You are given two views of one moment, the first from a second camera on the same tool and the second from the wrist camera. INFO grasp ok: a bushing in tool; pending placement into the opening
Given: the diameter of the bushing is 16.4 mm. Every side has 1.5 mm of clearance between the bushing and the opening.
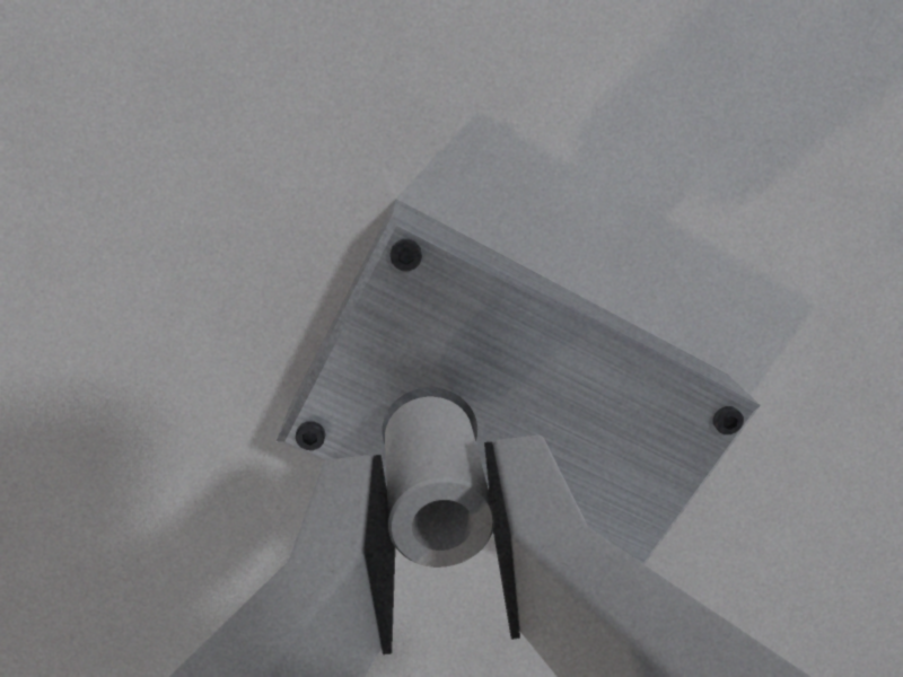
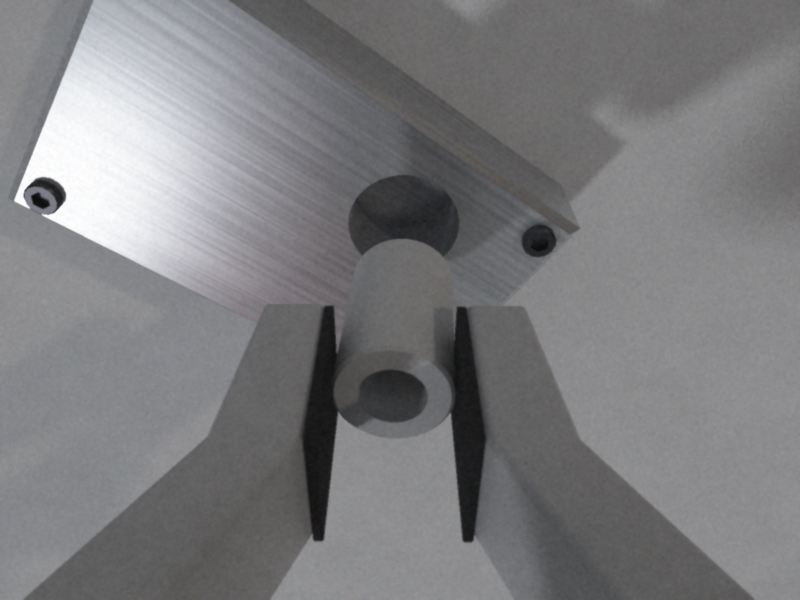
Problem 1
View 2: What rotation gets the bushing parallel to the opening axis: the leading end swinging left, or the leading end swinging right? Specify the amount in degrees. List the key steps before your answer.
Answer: Leading end at (403, 282)
20 mm back along its center line: (396, 359)
If it were straight, that would be at (403, 363)
The difference has a component of 7.6 px left
At about 7.11 px/mm, that's 7.6 / 7.11 = 1.1 mm
Its back end leans asin(1.1 / 20) = 3° that way, so its leading end points right
So: 3° left
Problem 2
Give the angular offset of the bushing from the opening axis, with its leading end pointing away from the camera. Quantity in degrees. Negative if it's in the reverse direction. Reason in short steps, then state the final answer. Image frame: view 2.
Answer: If it were straight, the bushing would be seen about 35° from end-on
It's seen about 33° from end-on
Its back end leans 35 - 33 = 2° towards the camera, so its leading end points away from the camera
So: 2
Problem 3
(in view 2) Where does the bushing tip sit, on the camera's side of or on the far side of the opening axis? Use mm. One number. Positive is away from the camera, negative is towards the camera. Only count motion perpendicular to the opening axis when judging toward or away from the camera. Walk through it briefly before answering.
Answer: View 2: leading end at (403, 282), opening at (403, 225)
View 1: leading end at (428, 436), opening at (430, 431)
Let g be the gap along the axis, d the offset away from view 2's camera, and s the offset to the right in view 2
s ≈ -0.2 mm
In view 2 it looks 9.3 mm out along the axis: 0.5 g + 0.87 d = 9.3
In view 1 it looks 0.9 mm out along the axis: 0.45 g - 0.89 d + 0.09 s = 0.9
Solving: g = 10.8 mm, d = 4.5 mm
So: 4.5
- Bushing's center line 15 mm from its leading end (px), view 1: (435, 479)
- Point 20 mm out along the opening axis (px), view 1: (432, 482)
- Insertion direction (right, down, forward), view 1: [-0.04, -0.33, 0.94]
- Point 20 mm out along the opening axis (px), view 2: (404, 292)
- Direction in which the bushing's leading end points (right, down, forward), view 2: [0.05, -0.56, 0.83]
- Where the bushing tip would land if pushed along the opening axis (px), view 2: (402, 247)
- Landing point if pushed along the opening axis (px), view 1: (427, 411)
